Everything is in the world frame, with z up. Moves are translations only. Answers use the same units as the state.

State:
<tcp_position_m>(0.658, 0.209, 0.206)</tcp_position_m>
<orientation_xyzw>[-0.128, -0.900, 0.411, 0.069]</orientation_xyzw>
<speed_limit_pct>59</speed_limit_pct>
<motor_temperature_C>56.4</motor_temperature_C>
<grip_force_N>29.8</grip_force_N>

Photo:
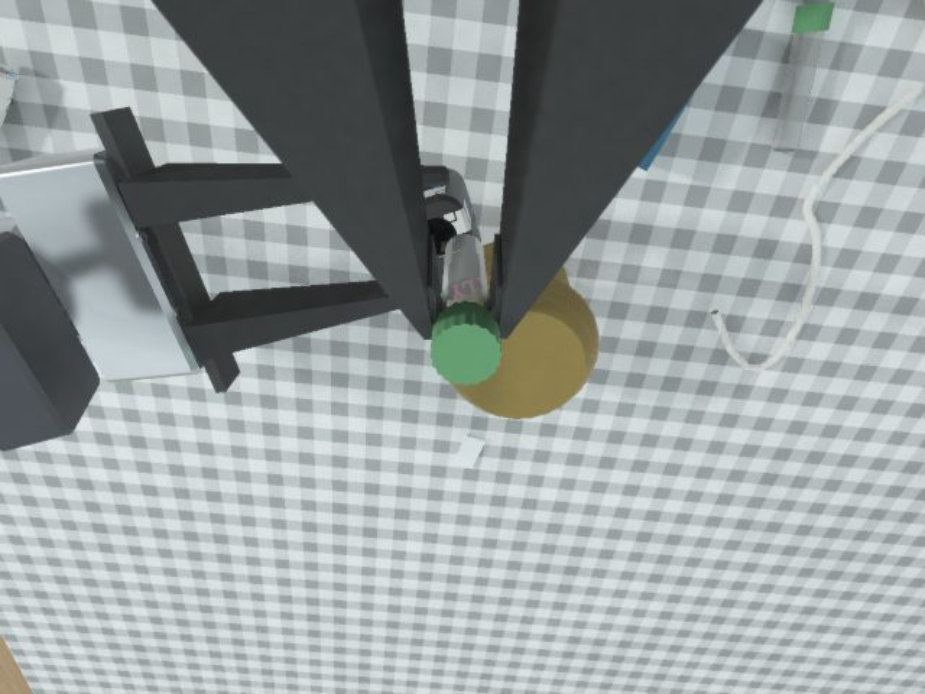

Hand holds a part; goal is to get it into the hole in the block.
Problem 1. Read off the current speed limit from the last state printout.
59%

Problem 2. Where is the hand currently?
(0.658, 0.209, 0.206)

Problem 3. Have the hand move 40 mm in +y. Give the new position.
(0.658, 0.249, 0.206)
